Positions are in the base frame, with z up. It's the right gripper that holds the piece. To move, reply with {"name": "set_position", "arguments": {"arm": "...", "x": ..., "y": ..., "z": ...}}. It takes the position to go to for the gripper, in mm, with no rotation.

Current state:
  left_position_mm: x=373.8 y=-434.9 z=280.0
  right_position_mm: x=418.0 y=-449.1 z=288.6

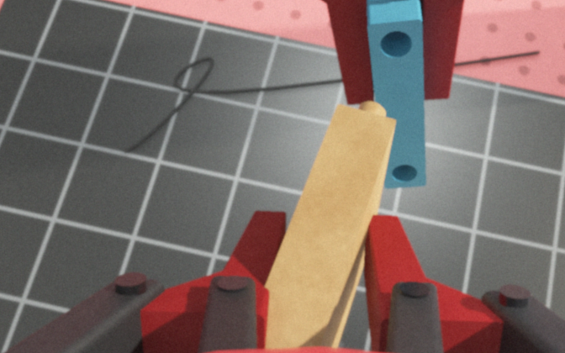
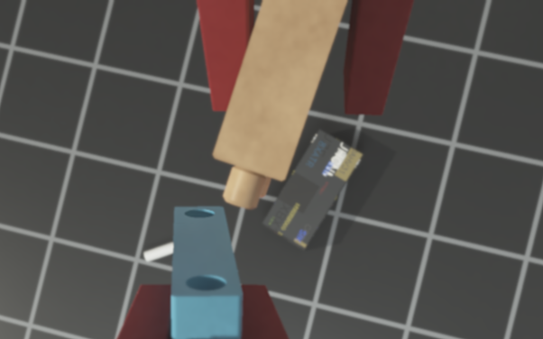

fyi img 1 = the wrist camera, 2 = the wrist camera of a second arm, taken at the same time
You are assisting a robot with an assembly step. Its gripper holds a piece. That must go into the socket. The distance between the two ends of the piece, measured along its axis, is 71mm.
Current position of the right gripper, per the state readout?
x=418.0 y=-449.1 z=288.6

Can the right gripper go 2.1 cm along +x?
{"name": "set_position", "arguments": {"arm": "right", "x": 439.0, "y": -449.1, "z": 288.6}}
